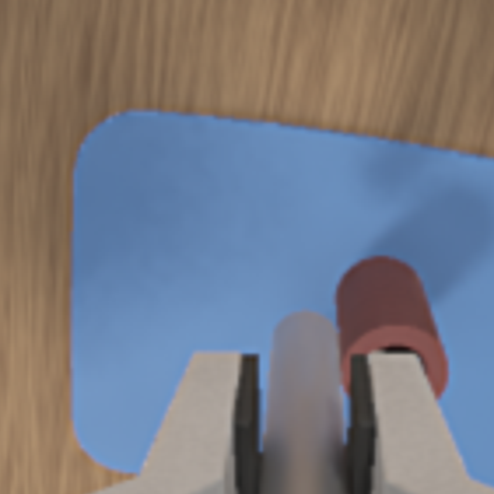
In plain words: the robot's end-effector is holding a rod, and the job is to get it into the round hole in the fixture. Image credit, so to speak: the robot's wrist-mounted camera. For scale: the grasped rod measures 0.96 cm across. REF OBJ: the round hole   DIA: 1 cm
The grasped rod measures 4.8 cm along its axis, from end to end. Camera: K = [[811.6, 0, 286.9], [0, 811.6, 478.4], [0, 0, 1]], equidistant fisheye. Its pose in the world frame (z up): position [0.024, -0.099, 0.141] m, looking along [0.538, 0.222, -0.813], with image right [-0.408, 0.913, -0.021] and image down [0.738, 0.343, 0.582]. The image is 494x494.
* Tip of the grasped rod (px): (305,341)
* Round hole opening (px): (395,374)
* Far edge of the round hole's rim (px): (397,402)
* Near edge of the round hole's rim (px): (393,345)
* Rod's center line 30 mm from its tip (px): (304,458)
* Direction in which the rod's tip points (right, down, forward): [0.02, -0.58, 0.81]
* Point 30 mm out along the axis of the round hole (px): (417,492)
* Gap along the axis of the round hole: 3.0 mm
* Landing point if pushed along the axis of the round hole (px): (305,332)
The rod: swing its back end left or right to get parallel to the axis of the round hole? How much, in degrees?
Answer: 0 degrees
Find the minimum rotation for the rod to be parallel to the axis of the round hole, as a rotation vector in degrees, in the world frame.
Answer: [0, 0, 0]
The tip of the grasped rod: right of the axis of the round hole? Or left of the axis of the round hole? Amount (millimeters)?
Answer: Left, 12.7 mm
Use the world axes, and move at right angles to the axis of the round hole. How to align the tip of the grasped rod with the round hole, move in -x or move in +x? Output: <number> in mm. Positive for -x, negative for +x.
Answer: -0.6
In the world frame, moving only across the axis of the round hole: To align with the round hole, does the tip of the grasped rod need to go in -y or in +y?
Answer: +y
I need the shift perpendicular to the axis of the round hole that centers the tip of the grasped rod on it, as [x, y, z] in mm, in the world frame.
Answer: [0.6, 15.4, 0.0]
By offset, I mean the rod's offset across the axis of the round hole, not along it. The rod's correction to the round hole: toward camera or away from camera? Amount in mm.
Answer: Away from camera, 8.6 mm.
